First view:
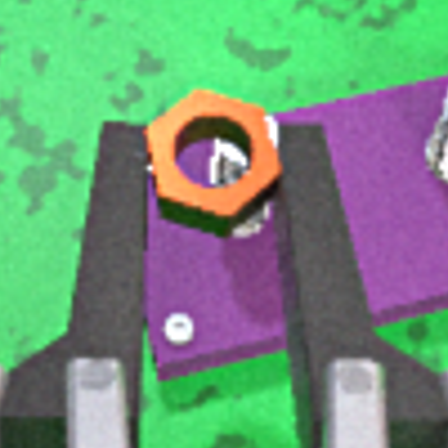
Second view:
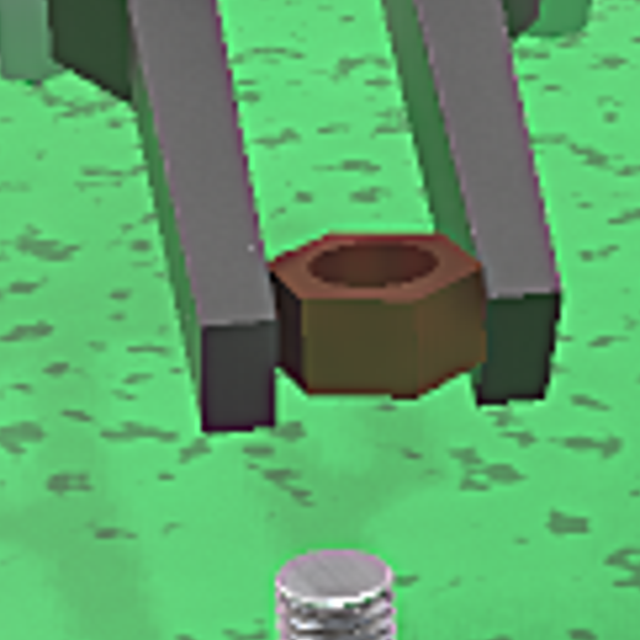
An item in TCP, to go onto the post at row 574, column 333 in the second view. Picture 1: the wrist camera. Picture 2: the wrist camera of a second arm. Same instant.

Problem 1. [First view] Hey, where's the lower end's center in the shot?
(210, 177)
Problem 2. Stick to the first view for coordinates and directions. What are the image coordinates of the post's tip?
(248, 135)
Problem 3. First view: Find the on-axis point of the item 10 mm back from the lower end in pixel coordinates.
(213, 151)
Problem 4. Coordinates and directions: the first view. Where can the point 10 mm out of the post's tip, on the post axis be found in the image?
(252, 110)
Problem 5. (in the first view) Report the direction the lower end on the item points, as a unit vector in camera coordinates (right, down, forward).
[-0.01, 0.56, 0.83]
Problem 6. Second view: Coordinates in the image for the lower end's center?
(377, 361)
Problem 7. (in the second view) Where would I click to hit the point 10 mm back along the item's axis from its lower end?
(373, 266)
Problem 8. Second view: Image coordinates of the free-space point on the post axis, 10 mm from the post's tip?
(328, 480)
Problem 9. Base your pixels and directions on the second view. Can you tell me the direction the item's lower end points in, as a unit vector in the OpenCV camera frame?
[0.04, 0.88, 0.48]
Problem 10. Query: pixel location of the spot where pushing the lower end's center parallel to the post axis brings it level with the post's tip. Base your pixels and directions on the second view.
(383, 501)
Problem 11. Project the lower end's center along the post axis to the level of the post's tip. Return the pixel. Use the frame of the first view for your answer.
(207, 213)
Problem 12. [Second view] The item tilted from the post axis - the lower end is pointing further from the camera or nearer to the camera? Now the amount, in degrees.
0 deg
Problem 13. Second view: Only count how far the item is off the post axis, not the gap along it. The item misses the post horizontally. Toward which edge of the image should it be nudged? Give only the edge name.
left
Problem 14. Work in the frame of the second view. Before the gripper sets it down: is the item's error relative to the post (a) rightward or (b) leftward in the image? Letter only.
a
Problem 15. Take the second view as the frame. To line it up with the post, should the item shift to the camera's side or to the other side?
the camera's side
